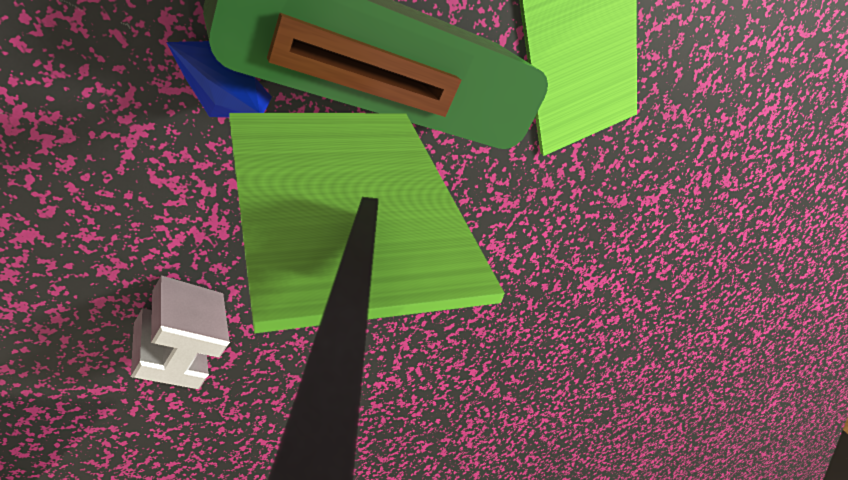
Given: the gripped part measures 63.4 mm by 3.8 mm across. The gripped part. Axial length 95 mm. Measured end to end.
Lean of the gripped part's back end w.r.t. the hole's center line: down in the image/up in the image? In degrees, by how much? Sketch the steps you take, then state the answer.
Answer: Leading end at [321, 117]
50 mm back along its center line: [350, 201]
If it were straight, that would be at [358, 182]
The difference has a component of 19.1 px down in the image
At about 2.9 px/mm, that's 19.1 / 2.9 = 6.6 mm
Its back end leans asin(6.6 / 50) = 8° that way, so its leading end points up in the image
Answer: down, 8 degrees
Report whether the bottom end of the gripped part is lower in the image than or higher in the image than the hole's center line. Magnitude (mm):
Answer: lower, 8.2 mm
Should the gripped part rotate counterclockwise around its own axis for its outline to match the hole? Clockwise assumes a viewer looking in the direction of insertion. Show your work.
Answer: Across its leading end, its midline runs from [229, 117] to [405, 117]
Matched to the hole, that would run from [232, 93] to [398, 138]
So it's rolled about 17° counterclockwise
Answer: no
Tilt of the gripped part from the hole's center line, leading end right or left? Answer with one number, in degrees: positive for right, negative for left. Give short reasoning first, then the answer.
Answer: Leading end at [321, 117]
50 mm back along its center line: [350, 201]
If it were straight, that would be at [358, 182]
The difference has a component of 8.8 px left
At about 3.32 px/mm, that's 8.8 / 3.32 = 2.7 mm
Its back end leans asin(2.7 / 50) = 3° that way, so its leading end points right
Answer: 3
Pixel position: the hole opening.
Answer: [372, 71]
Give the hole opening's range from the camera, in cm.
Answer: 23.0 cm
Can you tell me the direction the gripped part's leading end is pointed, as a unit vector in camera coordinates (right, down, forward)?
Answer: [-0.30, -0.66, 0.69]
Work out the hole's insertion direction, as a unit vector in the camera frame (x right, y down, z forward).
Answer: [-0.35, -0.55, 0.76]
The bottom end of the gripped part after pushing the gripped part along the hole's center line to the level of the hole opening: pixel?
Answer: [312, 100]
